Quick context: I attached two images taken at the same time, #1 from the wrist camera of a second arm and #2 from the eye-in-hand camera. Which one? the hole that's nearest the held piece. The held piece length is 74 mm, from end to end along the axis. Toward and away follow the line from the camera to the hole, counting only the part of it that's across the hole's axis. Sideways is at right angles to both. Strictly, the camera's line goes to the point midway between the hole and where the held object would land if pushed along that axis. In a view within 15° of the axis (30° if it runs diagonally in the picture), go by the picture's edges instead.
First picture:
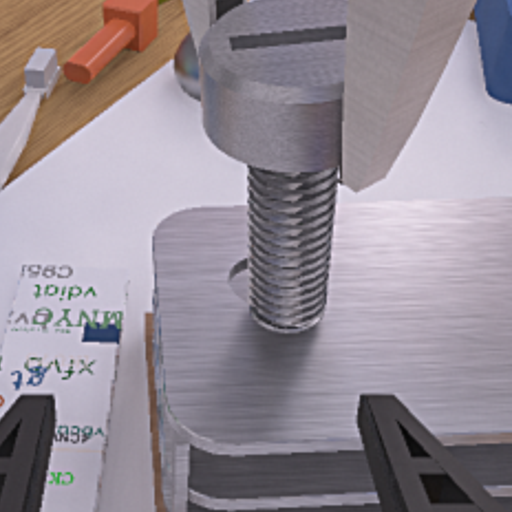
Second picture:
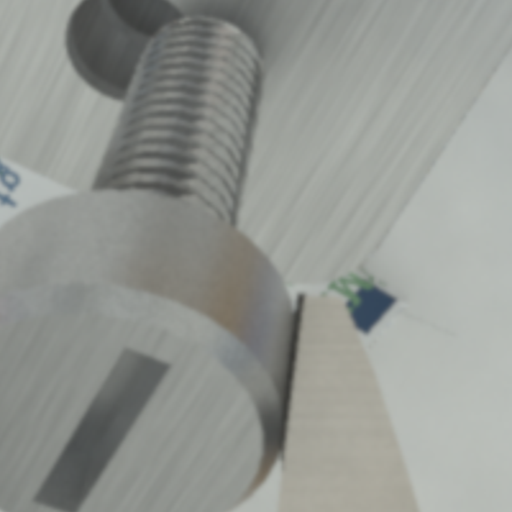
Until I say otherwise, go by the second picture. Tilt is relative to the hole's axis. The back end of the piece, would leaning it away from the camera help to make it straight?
No

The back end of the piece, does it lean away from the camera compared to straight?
Yes

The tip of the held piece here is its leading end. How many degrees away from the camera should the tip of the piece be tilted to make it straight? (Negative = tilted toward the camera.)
5°

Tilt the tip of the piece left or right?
Right

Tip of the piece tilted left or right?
Left

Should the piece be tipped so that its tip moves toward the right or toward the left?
Its tip should move toward the right.

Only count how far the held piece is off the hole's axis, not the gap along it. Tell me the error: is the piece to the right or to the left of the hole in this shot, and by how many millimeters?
To the right, 12 millimeters
